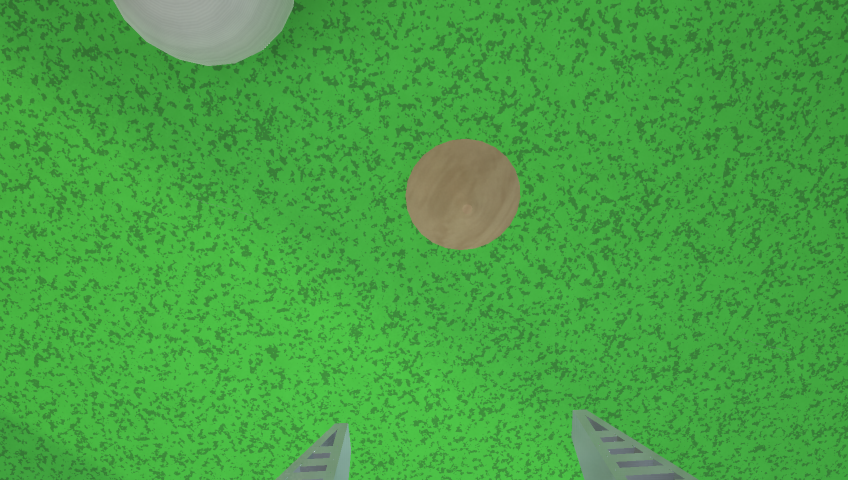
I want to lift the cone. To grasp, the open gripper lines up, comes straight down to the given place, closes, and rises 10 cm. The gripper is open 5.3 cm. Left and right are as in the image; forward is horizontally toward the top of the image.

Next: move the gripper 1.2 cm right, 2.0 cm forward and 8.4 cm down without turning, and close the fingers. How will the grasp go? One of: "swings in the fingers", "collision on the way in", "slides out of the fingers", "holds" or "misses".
misses

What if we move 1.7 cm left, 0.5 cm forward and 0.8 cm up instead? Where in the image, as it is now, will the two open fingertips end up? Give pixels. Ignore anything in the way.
(266, 443) and (505, 429)

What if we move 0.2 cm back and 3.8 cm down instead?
(362, 356) and (537, 346)
